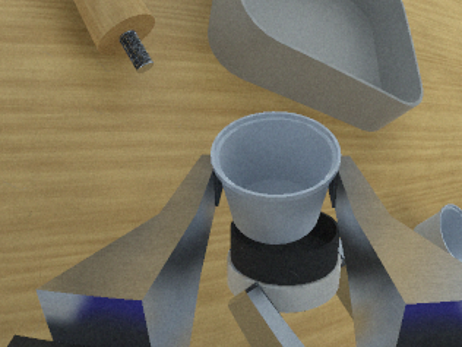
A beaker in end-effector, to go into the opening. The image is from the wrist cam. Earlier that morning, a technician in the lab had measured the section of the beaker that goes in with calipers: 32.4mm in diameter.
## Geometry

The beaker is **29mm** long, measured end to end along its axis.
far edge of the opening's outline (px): (285, 205)
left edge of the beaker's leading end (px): (231, 208)
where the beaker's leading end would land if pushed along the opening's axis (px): (274, 226)
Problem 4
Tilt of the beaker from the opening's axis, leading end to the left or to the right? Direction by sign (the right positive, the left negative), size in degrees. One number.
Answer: 0
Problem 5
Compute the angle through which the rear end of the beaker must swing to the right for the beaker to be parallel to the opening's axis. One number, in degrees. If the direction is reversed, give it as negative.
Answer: 0
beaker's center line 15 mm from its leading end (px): (275, 180)
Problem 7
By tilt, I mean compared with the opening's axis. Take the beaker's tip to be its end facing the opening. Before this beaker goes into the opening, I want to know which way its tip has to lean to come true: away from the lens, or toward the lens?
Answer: Toward the lens
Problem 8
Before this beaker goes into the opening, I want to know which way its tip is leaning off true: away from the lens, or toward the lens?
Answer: Away from the lens
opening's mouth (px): (285, 226)
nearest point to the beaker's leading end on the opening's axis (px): (285, 210)
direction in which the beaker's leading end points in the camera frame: [0.01, 0.76, 0.65]
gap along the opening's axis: 7 mm
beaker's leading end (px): (275, 209)
